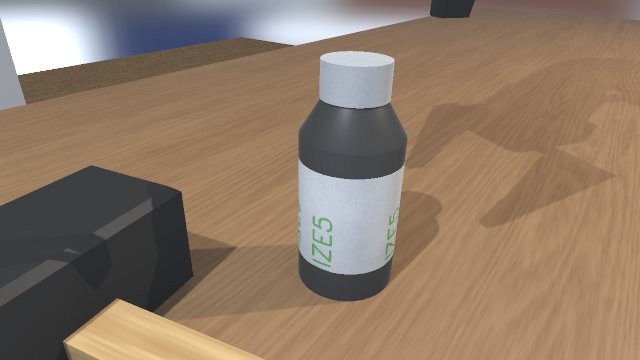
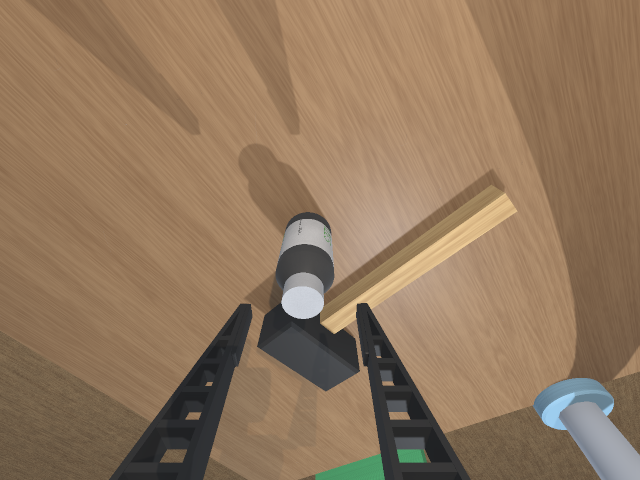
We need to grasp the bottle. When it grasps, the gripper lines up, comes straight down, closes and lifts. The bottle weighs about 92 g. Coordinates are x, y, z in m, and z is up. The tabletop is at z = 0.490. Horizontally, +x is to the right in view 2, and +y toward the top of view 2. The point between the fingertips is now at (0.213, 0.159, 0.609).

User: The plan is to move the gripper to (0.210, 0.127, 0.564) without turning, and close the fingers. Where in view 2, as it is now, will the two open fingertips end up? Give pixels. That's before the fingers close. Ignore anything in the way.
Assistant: (263, 301) and (342, 301)

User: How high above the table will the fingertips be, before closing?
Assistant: 0.074 m

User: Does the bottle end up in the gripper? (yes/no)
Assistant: no
